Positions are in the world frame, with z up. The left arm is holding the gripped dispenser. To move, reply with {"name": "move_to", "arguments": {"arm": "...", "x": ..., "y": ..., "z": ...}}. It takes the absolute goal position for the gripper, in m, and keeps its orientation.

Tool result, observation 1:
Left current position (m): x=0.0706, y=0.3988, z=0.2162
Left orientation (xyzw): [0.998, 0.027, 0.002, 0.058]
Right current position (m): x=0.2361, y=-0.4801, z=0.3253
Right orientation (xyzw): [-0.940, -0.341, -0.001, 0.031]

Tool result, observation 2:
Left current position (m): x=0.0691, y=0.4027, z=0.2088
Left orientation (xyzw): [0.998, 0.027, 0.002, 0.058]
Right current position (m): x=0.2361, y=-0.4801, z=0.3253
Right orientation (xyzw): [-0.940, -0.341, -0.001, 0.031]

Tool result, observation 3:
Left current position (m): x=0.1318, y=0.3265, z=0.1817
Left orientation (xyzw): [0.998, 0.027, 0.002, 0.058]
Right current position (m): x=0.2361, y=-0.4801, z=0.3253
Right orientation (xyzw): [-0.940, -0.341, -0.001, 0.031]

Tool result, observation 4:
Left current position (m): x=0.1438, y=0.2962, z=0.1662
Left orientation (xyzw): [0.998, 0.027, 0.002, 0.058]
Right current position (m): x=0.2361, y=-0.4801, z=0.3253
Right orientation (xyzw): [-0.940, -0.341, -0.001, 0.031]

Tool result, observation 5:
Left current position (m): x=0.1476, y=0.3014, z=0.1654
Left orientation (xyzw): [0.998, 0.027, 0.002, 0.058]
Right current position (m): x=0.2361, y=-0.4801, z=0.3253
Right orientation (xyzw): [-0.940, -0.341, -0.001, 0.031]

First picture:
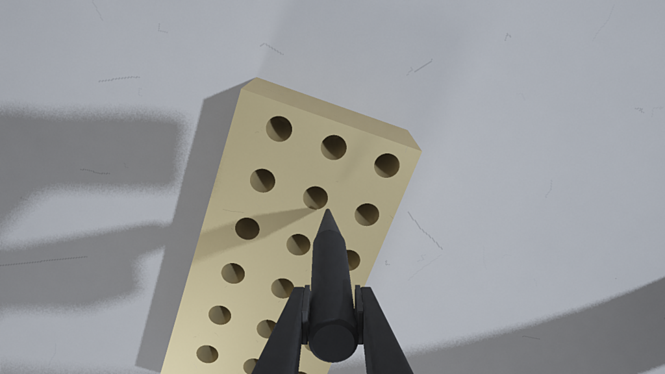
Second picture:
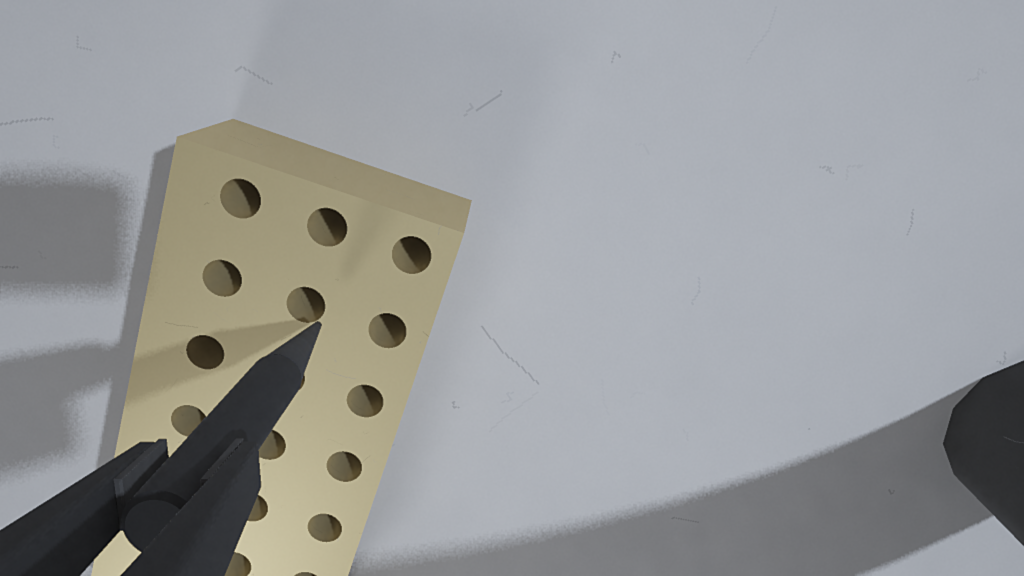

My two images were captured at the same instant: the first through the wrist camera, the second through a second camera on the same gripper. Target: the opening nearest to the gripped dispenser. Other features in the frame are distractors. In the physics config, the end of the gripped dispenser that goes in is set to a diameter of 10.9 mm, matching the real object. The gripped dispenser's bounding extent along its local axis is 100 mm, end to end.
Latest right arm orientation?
[-0.940, -0.341, -0.001, 0.031]
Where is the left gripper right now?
x=0.1476, y=0.3014, z=0.1654
